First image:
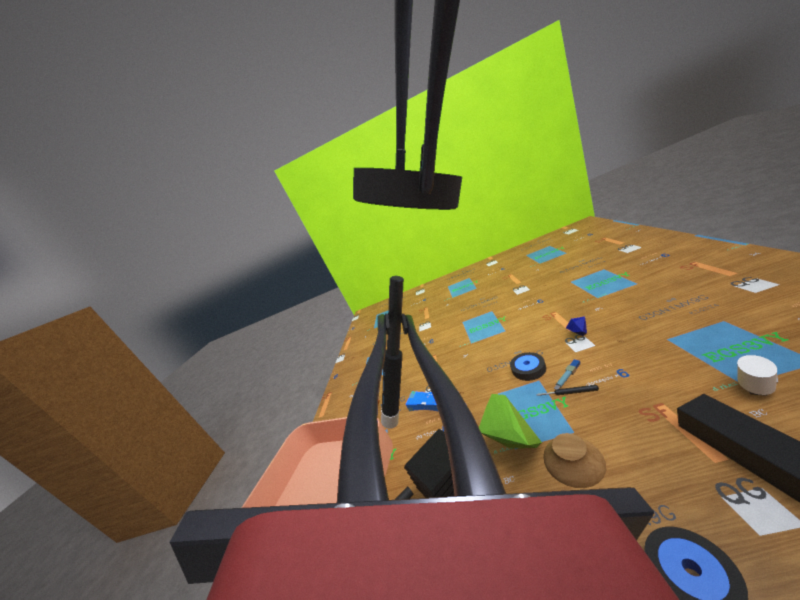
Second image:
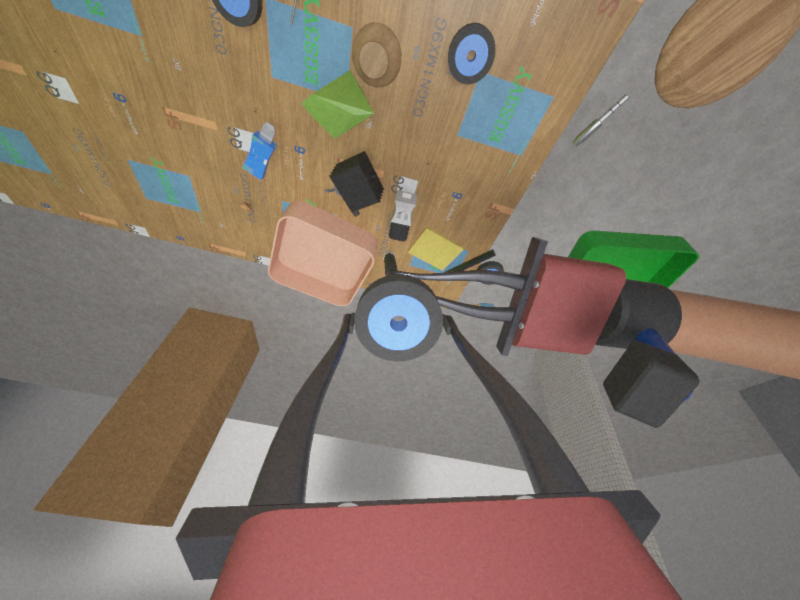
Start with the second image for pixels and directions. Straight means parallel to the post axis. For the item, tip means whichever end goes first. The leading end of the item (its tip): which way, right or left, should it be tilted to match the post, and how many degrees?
Left, 2.8°
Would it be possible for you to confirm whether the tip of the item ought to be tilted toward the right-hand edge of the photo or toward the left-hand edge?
It ought to be tilted toward the left-hand edge.
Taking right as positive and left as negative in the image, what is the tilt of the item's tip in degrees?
2.8°
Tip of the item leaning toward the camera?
No
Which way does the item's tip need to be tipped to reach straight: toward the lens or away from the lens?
Toward the lens, by 2.7°.
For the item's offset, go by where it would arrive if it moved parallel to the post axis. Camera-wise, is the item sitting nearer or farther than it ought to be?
nearer
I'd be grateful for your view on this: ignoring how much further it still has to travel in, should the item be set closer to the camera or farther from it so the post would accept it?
farther
